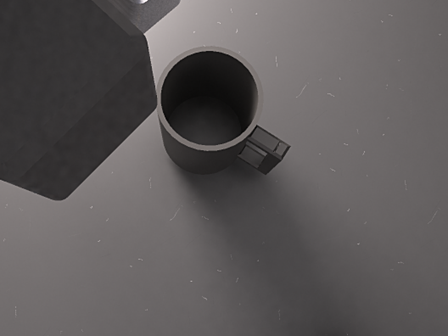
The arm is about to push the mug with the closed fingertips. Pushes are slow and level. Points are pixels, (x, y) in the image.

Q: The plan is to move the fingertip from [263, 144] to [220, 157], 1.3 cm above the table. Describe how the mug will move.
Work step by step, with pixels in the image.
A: In the image, it goes mostly left.
The center of mass is at [212, 124]. Projected to the push's height, it's at [210, 134].
The push's line passes below the center of mass.
Pushing left, below the center of mass, turns it clockwise.
Answer: It slides, and turns clockwise by about 35° (seen from above).
